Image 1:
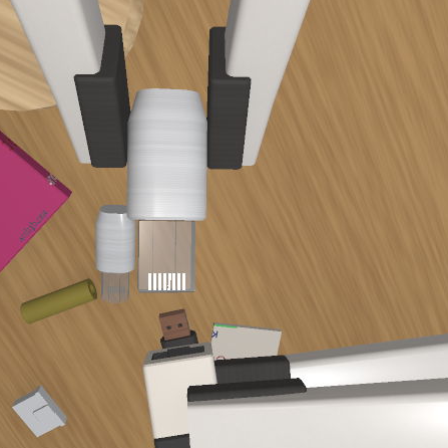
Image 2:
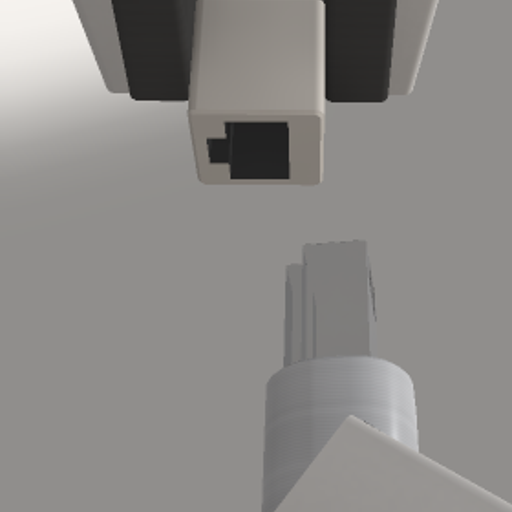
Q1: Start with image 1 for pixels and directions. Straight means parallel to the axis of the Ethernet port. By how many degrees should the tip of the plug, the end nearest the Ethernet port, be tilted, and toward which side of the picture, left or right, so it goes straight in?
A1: 9° to the right

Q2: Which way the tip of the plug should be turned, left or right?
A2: It should be turned to the right.

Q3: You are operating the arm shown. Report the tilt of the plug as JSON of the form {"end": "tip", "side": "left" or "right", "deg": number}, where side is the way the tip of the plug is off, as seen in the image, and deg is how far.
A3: {"end": "tip", "side": "left", "deg": 9}

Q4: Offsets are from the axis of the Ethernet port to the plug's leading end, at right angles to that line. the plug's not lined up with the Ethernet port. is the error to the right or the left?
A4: to the left

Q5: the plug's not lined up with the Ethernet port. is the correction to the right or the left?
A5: to the right

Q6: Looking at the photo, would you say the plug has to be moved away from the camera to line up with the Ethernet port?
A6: Yes

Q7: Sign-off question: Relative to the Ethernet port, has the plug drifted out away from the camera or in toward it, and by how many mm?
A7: In toward the camera, 9.2 mm

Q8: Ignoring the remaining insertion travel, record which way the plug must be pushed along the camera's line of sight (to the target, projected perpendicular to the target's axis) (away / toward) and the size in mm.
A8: Away, 9.2 mm
